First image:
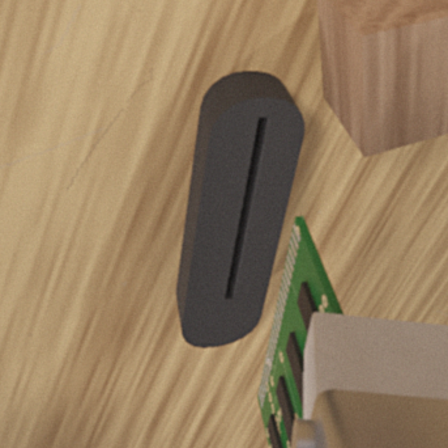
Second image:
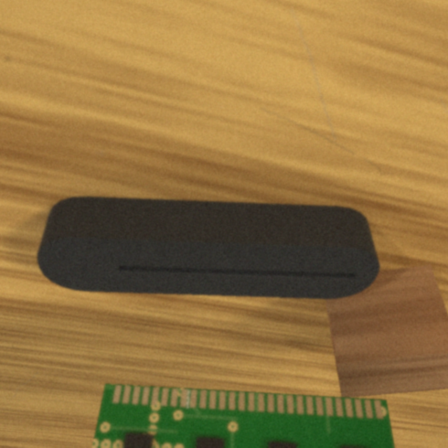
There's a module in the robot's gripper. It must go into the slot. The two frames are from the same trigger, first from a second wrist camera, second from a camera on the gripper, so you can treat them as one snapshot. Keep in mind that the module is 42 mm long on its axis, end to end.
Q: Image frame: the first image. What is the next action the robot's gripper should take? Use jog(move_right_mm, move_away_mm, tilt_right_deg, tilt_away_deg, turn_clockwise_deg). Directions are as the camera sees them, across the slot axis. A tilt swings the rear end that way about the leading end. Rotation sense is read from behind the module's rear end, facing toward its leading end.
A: jog(0.1, 0.1, 1, -3, 3)
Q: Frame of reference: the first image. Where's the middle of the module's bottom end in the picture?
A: (277, 317)
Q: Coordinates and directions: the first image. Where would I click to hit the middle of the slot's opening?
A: (244, 217)
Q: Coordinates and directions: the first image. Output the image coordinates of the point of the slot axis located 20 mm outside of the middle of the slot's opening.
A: (265, 279)
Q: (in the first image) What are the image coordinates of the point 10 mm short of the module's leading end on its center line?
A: (290, 362)
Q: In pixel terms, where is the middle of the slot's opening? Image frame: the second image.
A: (238, 272)
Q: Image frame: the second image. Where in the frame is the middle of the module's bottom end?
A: (244, 392)
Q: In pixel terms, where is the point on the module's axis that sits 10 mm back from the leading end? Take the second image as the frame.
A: (243, 443)
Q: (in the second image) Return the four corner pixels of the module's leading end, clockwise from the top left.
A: (109, 383), (382, 398), (380, 401), (110, 386)
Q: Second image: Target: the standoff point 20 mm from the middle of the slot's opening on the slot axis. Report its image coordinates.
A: (241, 347)
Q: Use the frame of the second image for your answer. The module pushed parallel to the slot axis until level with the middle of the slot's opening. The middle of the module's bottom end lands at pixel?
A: (238, 272)
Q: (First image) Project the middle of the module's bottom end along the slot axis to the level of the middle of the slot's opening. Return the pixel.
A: (244, 216)
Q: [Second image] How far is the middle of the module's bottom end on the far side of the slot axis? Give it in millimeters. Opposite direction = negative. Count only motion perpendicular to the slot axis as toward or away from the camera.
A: -0.2
